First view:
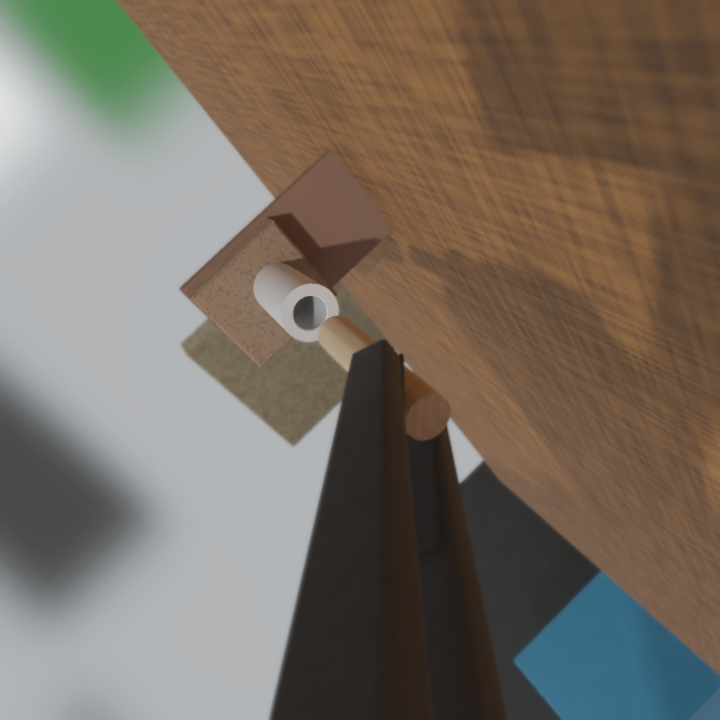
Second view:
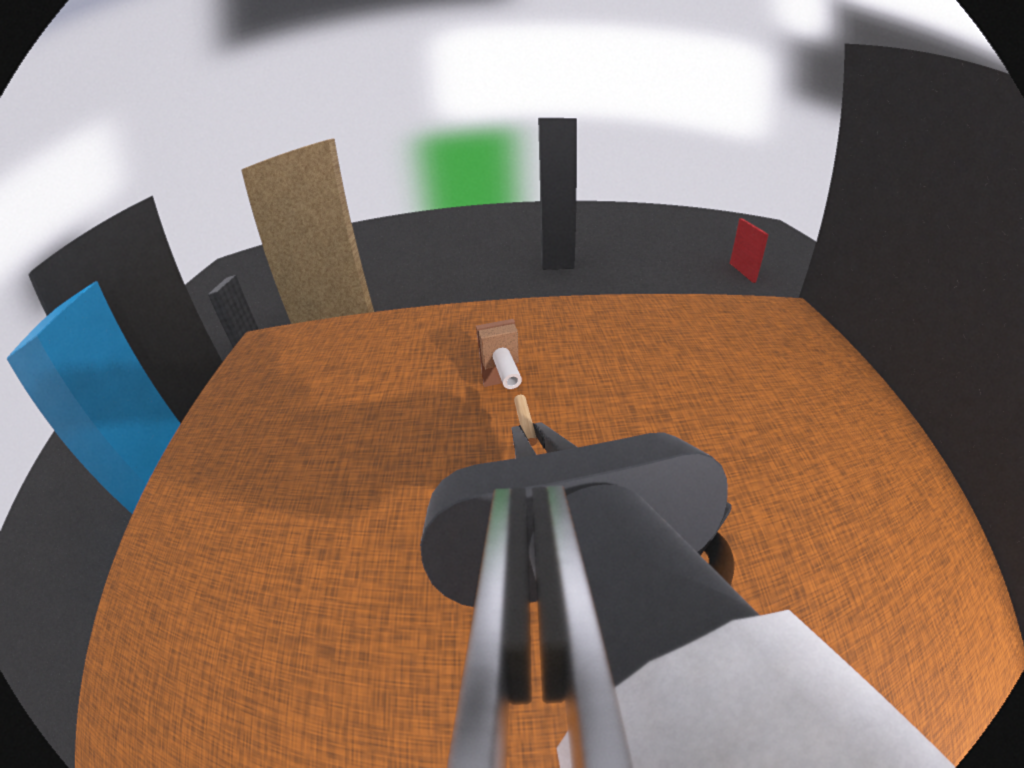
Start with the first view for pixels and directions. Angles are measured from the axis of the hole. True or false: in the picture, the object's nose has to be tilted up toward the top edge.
False
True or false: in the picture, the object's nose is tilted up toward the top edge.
True
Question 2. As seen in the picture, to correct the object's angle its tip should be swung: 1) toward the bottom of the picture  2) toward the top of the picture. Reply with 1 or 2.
1
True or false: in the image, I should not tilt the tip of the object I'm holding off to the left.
True
